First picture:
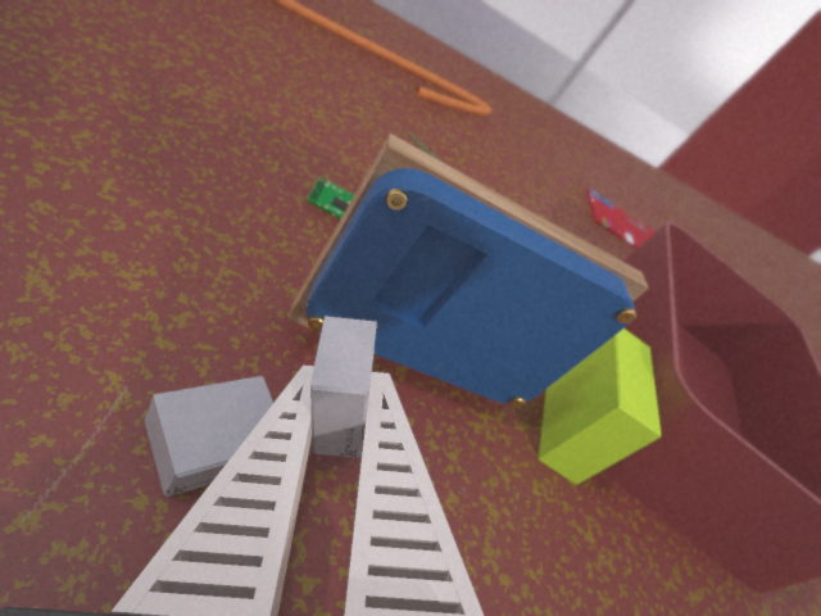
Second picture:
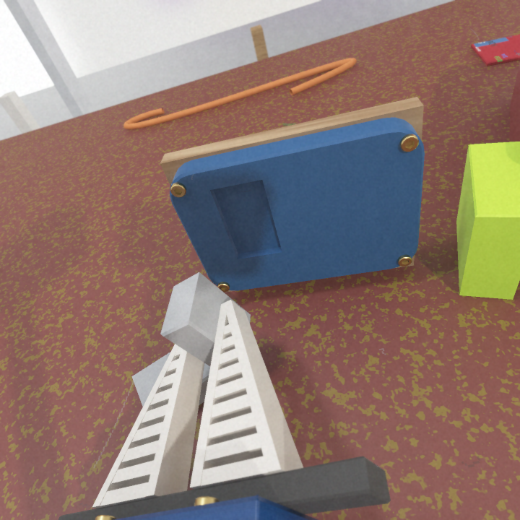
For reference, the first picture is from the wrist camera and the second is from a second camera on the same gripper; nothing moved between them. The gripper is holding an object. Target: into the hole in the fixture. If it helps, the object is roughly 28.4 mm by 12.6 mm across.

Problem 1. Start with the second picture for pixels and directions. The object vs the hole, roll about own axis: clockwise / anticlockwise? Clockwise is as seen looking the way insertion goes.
anticlockwise
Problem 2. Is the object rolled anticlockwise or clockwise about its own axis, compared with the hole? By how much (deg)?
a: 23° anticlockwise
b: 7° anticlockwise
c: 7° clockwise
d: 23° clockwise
a
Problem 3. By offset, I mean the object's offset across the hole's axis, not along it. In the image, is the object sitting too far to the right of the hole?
No
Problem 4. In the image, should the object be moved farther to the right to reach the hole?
Yes
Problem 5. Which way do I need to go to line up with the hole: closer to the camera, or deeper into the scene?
Closer to the camera.
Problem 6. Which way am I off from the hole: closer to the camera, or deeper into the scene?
Deeper into the scene.
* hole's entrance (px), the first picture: [425, 281]
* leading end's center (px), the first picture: [349, 354]
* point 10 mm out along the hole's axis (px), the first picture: [424, 305]
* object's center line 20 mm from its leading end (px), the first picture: [339, 419]
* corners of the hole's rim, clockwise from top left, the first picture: [427, 224], [487, 254], [423, 328], [368, 305]
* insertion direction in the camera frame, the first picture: [0.03, -0.70, 0.71]
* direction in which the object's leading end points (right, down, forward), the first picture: [0.03, -0.70, 0.71]
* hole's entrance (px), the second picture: [248, 223]
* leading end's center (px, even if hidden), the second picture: [213, 299]
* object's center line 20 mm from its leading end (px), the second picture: [206, 345]
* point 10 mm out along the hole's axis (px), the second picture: [247, 239]
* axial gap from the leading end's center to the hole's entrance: 26 mm
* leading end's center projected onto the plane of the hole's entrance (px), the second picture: [221, 252]
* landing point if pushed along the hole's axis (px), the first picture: [359, 288]
